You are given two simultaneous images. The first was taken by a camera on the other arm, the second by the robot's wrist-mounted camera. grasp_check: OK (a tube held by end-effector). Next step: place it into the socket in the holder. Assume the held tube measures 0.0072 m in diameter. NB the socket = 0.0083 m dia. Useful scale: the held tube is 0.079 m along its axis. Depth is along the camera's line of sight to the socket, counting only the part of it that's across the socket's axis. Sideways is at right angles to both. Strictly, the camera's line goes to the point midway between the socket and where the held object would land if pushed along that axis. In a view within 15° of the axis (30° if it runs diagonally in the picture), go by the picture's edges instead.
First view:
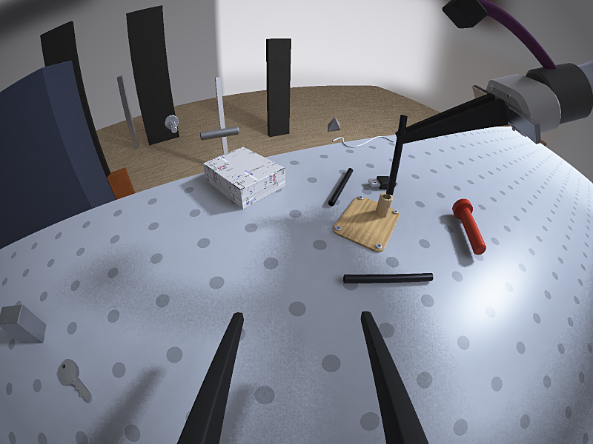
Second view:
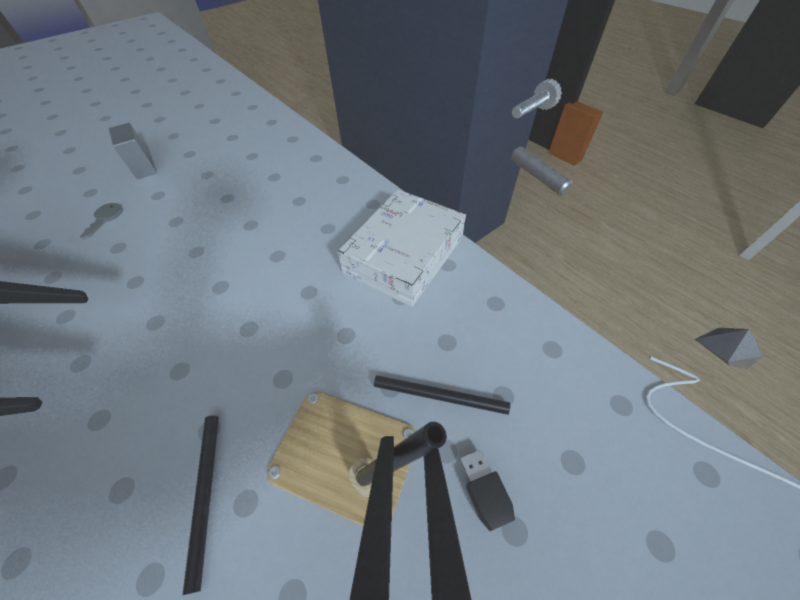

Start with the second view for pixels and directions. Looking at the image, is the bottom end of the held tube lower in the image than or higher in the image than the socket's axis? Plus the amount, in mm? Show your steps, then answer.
Bottom at (364, 477), socket at (364, 473)
Gap along the axis ≈ 3.1 mm
Pushed straight in, it lands at (364, 478)
Its miss has a component of 4.9 px toward the bottom of the picture
Scale that way ≈ 2.4 px/mm
Offset = 4.9 / 2.4 = 2.0 mm
Answer: lower, 2.0 mm

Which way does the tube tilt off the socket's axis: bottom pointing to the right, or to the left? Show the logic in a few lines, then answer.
Bottom at (364, 477)
50 mm back along its center line: (400, 455)
If it were straight, that would be at (348, 451)
The difference has a component of 51.7 px to the right
At about 2.94 px/mm, that's 51.7 / 2.94 = 17.6 mm
Its top leans asin(17.6 / 50) = 21° that way, so its bottom points to the left
Answer: left

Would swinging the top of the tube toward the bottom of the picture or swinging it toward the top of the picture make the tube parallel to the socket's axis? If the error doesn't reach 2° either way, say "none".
none

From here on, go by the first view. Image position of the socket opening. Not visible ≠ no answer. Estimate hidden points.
(386, 196)

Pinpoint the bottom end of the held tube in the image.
(389, 194)

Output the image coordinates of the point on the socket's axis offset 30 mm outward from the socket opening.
(394, 170)

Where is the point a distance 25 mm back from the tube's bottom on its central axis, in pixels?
(394, 169)

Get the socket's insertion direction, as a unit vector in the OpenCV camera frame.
[-0.03, 0.74, 0.67]

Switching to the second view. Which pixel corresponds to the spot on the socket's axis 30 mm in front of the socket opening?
(356, 459)

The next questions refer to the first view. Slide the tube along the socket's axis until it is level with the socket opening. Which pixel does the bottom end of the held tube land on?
(388, 196)
